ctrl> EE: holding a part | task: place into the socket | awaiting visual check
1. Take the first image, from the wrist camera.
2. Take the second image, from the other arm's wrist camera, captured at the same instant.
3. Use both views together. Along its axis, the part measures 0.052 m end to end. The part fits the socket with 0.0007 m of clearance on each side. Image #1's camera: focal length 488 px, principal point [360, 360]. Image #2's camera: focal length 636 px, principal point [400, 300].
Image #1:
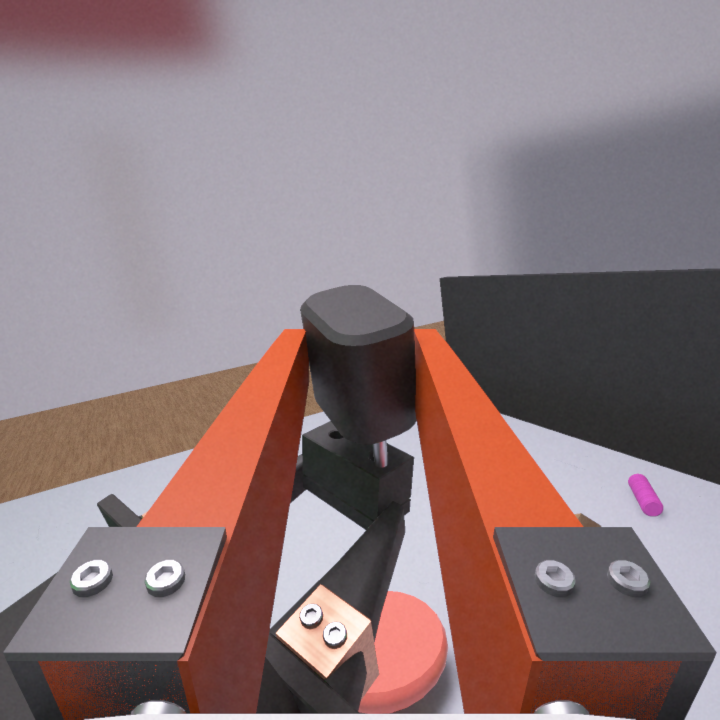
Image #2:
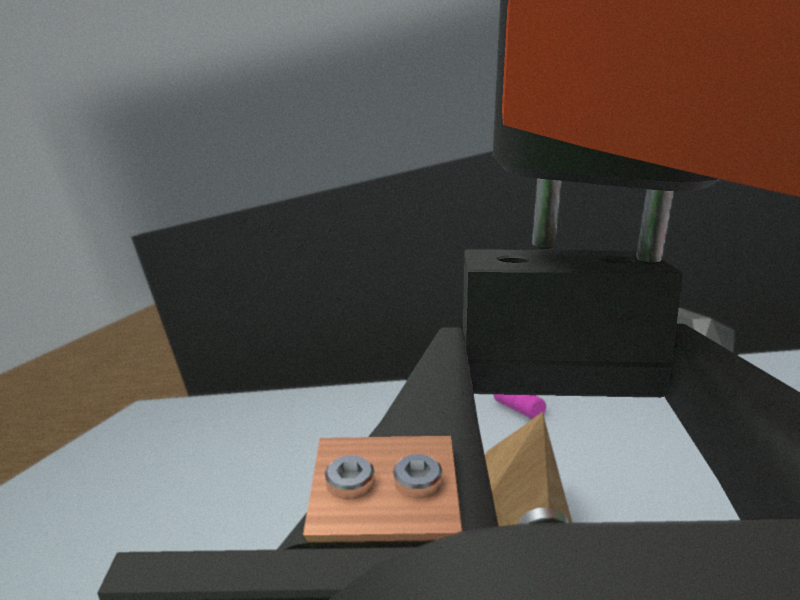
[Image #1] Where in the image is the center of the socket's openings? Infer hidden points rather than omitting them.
[356, 444]

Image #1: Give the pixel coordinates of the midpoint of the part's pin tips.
[368, 447]

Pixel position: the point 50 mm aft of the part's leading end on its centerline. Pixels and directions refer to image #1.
[354, 312]

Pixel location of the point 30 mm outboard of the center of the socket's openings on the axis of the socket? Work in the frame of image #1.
[358, 364]

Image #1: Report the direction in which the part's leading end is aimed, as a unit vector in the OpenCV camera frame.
[0.09, 0.86, 0.50]

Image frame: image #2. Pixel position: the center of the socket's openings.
[565, 259]

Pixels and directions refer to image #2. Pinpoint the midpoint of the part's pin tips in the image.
[594, 252]

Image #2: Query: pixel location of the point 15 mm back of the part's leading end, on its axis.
[604, 173]

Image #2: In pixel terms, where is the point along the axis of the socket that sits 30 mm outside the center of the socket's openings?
[576, 90]

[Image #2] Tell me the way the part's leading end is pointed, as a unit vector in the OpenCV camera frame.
[0.01, 0.90, 0.44]

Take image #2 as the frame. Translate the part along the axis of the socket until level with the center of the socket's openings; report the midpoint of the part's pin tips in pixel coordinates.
[593, 259]

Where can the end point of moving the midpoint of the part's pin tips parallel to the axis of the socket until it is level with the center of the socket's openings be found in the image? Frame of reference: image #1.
[367, 450]

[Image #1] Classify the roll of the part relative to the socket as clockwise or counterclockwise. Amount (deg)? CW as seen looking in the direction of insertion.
Clockwise, 21°

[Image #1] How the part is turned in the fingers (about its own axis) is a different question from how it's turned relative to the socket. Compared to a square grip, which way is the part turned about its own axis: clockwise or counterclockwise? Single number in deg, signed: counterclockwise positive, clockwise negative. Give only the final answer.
+26

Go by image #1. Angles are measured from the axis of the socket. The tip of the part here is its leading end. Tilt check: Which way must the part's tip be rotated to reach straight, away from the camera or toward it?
The tip must be rotated 7° toward the camera.

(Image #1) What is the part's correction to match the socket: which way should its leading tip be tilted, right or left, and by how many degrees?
Left, 6 degrees

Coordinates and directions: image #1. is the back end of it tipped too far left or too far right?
left

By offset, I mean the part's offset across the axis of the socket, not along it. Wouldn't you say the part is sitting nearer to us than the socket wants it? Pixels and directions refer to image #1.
Yes

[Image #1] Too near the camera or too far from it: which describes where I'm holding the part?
Too near the camera.
